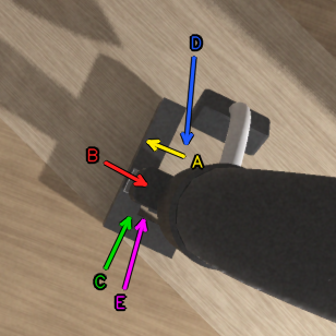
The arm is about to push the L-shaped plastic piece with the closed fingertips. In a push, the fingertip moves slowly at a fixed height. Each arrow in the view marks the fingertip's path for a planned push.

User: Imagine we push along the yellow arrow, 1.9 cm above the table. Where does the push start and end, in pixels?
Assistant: From (183, 156) to (148, 141)

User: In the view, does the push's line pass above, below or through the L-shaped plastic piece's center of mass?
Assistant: Above it

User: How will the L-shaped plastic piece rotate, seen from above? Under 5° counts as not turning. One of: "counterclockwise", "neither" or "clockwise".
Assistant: counterclockwise
